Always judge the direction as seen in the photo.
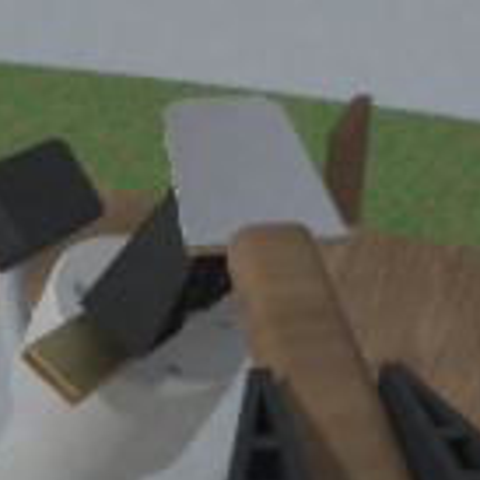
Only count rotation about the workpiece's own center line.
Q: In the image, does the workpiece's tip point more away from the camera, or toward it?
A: Away
